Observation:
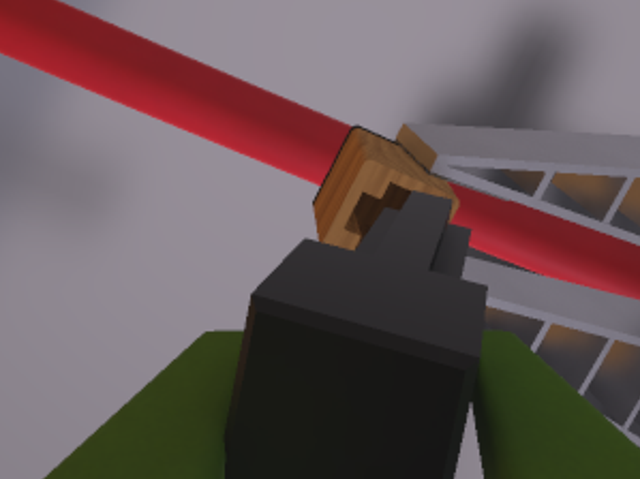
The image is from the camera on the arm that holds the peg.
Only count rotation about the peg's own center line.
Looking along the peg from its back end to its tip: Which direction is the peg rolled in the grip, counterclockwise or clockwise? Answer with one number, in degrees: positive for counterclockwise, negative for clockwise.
-11.3
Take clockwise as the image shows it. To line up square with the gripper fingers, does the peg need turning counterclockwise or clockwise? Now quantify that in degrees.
11.3° counterclockwise
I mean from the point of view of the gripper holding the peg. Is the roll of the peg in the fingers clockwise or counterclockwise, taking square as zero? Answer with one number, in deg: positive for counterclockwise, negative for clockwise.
-11.3
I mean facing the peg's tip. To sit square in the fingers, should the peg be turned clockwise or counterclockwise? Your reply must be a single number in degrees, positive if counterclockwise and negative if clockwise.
-11.3
